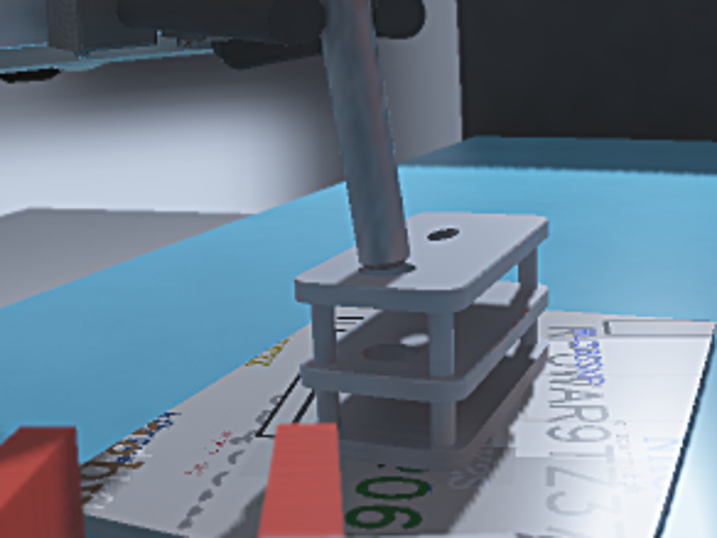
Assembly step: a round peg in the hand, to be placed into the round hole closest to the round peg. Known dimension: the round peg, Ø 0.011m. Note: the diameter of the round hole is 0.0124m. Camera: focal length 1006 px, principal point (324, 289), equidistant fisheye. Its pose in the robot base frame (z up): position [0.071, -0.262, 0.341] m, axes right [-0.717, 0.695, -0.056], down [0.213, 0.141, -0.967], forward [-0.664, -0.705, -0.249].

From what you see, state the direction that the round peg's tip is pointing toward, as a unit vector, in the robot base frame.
[-0.08, 0.08, -0.99]

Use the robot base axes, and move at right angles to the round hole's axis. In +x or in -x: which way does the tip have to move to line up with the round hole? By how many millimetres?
0.2 mm +x

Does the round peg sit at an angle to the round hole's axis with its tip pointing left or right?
Right

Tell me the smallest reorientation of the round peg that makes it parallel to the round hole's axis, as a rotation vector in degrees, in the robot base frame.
[-4, -5, 0]

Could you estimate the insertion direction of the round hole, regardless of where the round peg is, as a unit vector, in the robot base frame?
[0.00, 0.00, -1.00]
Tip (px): (386, 265)
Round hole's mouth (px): (387, 268)
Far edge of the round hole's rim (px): (386, 262)
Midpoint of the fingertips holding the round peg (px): (350, 16)
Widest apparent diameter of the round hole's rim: 59 px
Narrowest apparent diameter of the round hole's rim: 14 px
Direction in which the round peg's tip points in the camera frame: [0.17, 0.95, 0.25]
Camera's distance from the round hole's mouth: 21.0 cm
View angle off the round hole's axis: 76.6 degrees

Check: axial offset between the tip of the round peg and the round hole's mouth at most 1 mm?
Yes
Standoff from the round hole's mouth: 0.6 mm
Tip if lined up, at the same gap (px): (386, 266)
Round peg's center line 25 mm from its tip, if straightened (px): (380, 146)
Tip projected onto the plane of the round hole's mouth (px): (386, 268)
